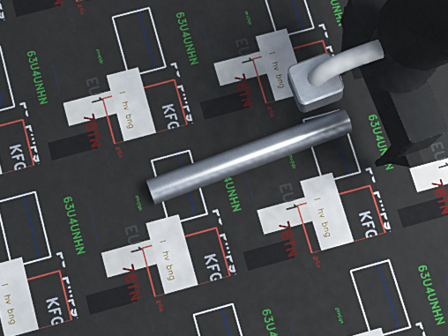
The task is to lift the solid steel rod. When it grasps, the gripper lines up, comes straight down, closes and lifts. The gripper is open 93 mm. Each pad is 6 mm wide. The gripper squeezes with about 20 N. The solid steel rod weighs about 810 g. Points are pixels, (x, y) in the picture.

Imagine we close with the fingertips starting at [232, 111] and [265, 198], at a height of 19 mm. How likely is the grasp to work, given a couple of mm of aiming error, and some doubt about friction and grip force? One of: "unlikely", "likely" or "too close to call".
too close to call
